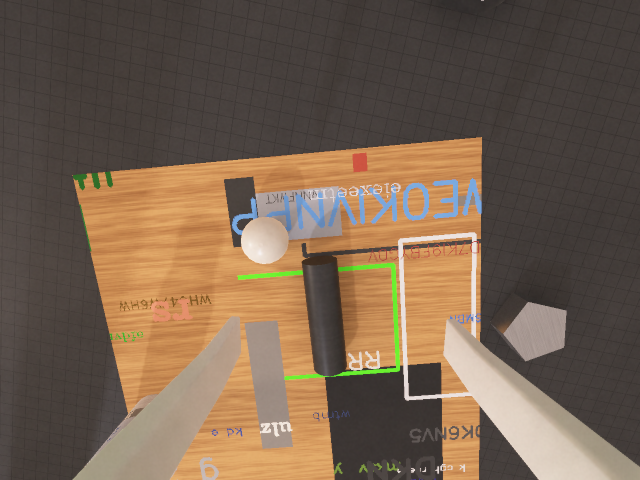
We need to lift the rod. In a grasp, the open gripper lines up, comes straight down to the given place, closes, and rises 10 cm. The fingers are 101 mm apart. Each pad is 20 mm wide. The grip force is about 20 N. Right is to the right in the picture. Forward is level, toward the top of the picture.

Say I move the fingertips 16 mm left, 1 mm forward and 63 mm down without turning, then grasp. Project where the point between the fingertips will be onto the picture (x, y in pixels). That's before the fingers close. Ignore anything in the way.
[313, 290]

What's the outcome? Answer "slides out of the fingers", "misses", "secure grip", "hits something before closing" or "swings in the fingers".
secure grip

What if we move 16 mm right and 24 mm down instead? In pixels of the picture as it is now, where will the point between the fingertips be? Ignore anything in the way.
[368, 315]

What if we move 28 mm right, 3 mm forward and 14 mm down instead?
[394, 319]

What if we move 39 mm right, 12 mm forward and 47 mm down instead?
[399, 283]

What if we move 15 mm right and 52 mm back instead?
[370, 428]
